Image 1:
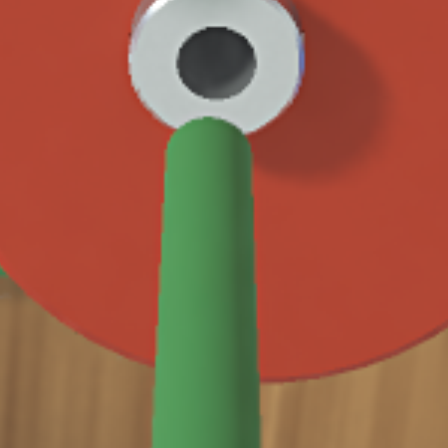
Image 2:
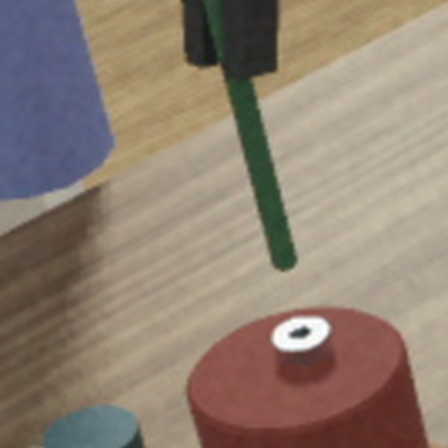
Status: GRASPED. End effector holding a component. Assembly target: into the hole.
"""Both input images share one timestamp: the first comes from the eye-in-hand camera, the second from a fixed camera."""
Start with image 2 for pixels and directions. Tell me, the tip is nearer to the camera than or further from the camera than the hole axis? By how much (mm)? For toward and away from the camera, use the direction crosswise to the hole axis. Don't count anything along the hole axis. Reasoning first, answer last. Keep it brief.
Image 2: tip at (285, 266), hole at (300, 333)
Image 1: tip at (208, 150), hole at (216, 63)
Let g be the gap along the axis, d the offset away from image 2's camera, and s the offset to the right in image 2
s ≈ 0.5 mm
In image 2 it looks 15.8 mm out along the axis: 0.85 g + 0.53 d = 15.8
In image 1 it looks -0.5 mm across the axis (right is positive): -0.82 d + 0.57 s = -0.5
Solving: g = 18.0 mm, d = 1.0 mm
Answer: further, 1.0 mm
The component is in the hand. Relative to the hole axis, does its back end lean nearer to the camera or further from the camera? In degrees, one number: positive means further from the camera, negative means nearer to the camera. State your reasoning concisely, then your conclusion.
Tip at (285, 266)
50 mm back along its center line: (238, 79)
If it were straight, that would be at (238, 79)
The difference has a component of 0.0 px nearer to the camera
At about 2.06 px/mm, that's 0.0 / 2.06 = 0.0 mm
Its back end leans asin(0.0 / 50) = 0° that way
Answer: 0
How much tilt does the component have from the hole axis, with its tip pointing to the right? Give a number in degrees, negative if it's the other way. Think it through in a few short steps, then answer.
Tip at (285, 266)
50 mm back along its center line: (238, 79)
If it were straight, that would be at (238, 79)
The difference has a component of 0.0 px to the left
At about 4.56 px/mm, that's 0.0 / 4.56 = 0.0 mm
Its back end leans asin(0.0 / 50) = 0° that way
Answer: 0
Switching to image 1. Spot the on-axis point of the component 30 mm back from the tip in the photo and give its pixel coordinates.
(207, 370)
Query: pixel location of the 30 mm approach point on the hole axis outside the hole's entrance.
(216, 242)
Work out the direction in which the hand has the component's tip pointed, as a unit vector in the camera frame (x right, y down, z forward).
[0.03, -0.39, 0.92]
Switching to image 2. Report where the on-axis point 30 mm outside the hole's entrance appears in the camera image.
(273, 226)
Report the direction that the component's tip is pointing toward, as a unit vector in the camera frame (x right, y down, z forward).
[0.11, 0.80, 0.59]
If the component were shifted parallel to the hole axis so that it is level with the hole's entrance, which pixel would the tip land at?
(302, 330)
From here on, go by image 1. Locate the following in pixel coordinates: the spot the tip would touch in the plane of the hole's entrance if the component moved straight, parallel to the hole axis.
(209, 51)
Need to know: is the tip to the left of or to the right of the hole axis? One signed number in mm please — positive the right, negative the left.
-0.6
